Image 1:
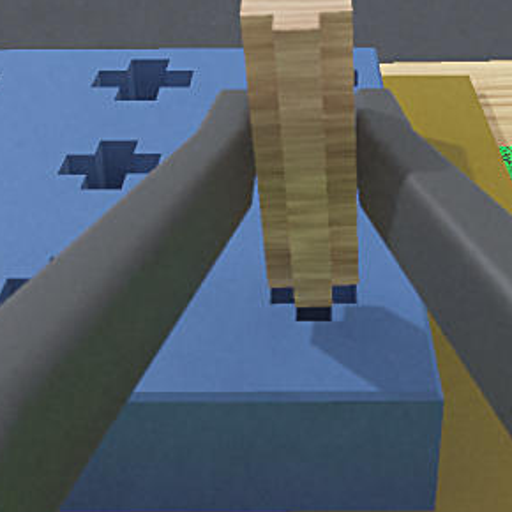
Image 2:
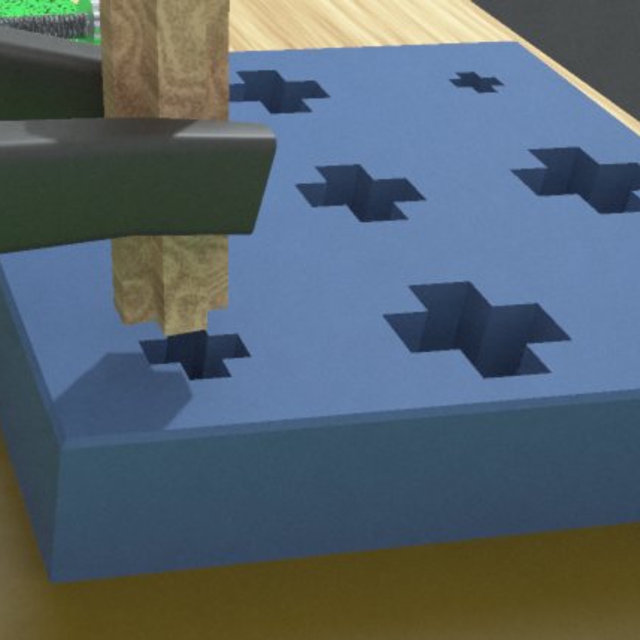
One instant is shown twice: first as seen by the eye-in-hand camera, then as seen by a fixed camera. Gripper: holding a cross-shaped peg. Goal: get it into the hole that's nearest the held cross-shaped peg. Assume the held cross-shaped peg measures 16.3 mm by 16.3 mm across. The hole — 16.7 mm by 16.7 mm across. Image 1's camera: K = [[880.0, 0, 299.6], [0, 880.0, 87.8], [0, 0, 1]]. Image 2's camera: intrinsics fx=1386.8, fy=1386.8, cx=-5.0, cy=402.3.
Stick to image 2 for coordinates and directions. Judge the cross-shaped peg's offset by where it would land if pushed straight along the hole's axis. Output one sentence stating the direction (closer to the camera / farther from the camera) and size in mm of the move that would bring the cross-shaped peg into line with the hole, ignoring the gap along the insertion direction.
Move it 2 mm farther from the camera.

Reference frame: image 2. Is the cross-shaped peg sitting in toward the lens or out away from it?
in

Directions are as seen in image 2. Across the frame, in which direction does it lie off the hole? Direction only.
left

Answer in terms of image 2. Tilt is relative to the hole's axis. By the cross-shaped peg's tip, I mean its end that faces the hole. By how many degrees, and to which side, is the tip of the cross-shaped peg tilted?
7° to the right

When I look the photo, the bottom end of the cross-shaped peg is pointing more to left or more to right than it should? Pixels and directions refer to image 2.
right
